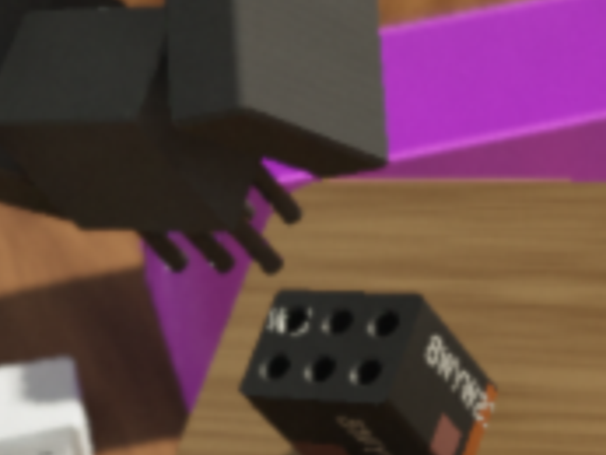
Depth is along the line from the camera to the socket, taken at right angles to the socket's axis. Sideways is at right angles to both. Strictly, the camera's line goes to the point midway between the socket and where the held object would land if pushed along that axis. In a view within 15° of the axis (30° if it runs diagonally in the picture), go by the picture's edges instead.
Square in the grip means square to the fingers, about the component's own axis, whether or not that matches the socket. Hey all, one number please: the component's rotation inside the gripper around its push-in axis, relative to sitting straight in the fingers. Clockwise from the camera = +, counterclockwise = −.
12°
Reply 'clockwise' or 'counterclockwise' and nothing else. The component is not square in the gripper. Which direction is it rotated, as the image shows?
clockwise
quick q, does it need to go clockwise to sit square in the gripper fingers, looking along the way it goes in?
no
